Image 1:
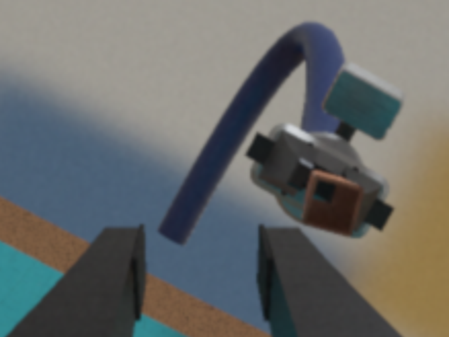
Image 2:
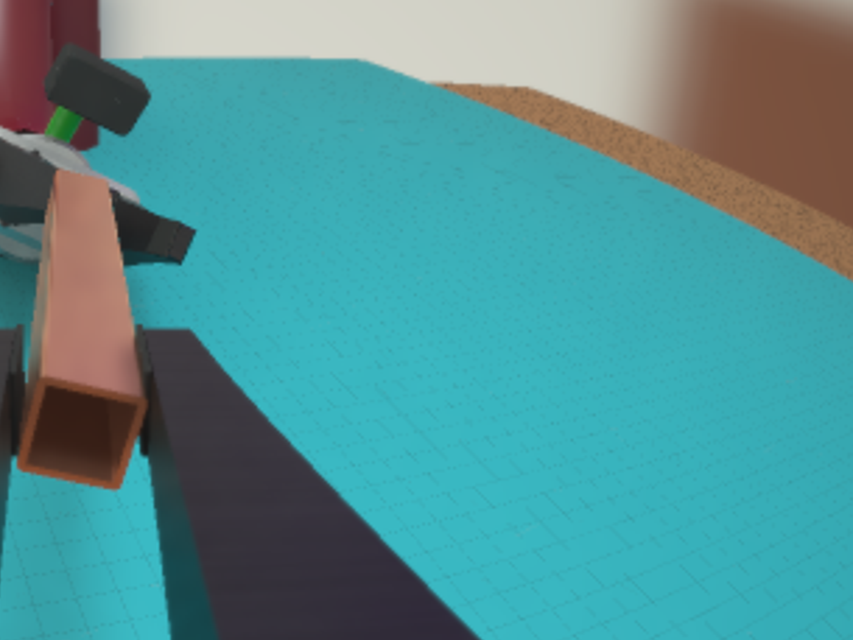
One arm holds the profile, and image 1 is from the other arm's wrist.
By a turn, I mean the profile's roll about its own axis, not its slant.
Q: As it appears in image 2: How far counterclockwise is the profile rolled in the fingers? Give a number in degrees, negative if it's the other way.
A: -14

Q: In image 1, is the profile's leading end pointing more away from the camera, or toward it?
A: toward

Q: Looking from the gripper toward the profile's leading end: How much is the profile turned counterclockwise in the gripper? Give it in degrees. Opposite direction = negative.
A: -14
